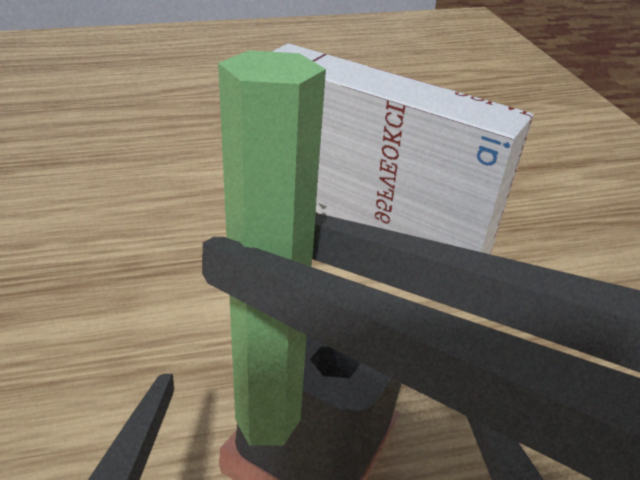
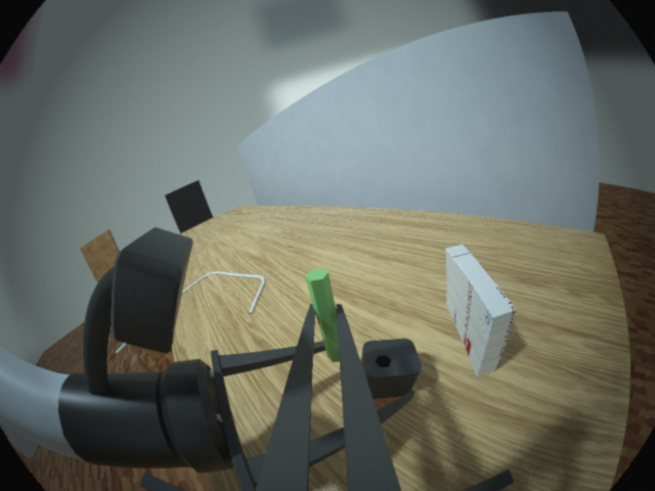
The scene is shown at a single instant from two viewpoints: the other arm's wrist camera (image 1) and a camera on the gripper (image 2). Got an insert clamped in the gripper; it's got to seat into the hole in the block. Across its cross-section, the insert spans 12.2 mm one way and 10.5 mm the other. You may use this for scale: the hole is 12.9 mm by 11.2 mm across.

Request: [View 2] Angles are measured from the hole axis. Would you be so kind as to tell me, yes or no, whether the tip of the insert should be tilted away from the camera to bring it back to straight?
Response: No
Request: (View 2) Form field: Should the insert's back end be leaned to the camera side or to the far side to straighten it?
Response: The back end should be leaned 2° to the far side.
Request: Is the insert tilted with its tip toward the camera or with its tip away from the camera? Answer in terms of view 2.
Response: It's tilted 2° with its tip away from the camera.
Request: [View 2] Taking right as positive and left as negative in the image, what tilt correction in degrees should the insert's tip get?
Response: -10°
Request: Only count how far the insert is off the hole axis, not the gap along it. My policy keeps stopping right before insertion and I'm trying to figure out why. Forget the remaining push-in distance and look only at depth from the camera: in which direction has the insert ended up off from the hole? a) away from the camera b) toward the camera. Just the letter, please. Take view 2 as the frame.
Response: b
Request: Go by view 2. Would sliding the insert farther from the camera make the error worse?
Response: No
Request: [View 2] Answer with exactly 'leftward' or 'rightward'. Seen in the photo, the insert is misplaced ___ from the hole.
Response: leftward
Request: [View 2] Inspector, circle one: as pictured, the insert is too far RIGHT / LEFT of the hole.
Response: Left
